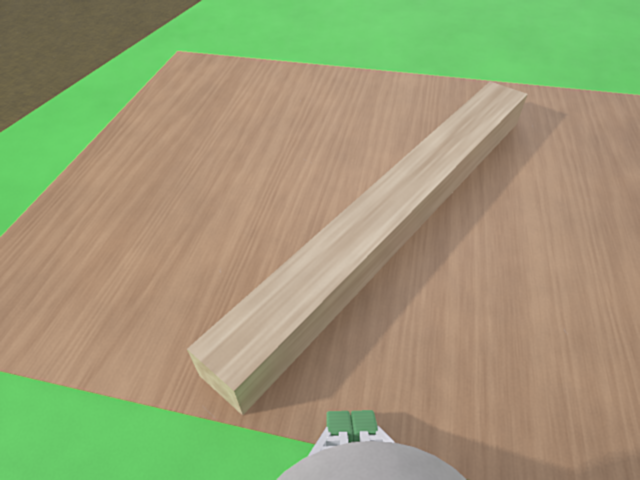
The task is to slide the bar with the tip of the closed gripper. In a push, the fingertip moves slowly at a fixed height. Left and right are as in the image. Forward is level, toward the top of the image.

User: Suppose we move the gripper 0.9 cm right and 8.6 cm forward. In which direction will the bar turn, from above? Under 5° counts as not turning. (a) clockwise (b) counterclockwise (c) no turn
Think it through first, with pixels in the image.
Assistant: The push goes from [350, 419] to [361, 242].
In the image, it goes mostly up.
The center of mass is at [399, 204]. Projected to the push's height, it's at [397, 212].
The push's line passes left of the center of mass.
Pushing up, left of the center of mass, turns it clockwise.
Answer: a
